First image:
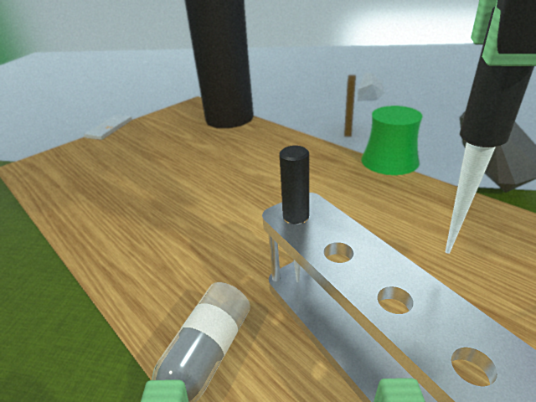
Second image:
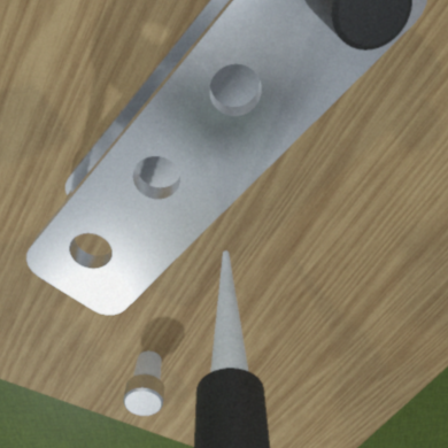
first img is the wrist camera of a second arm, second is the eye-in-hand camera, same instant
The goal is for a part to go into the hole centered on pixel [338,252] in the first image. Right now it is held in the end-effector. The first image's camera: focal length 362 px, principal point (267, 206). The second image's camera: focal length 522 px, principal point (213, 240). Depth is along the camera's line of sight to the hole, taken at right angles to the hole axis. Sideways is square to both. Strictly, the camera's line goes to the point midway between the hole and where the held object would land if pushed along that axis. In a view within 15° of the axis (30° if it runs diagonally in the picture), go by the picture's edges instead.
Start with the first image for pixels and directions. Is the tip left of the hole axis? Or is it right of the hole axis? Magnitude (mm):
43 mm right
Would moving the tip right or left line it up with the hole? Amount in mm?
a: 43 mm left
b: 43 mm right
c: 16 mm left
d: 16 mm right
a
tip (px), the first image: (447, 251)
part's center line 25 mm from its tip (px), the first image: (463, 201)
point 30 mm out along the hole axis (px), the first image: (342, 198)
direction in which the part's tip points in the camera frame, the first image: [0.07, 0.80, 0.59]
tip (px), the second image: (225, 253)
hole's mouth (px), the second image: (235, 90)
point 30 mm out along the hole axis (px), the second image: (240, 131)
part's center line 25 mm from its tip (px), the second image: (227, 310)
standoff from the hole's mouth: 11 mm
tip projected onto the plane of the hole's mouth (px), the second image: (225, 233)
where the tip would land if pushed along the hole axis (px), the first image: (441, 271)
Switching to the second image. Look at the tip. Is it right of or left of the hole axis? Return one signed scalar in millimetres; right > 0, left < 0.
-5
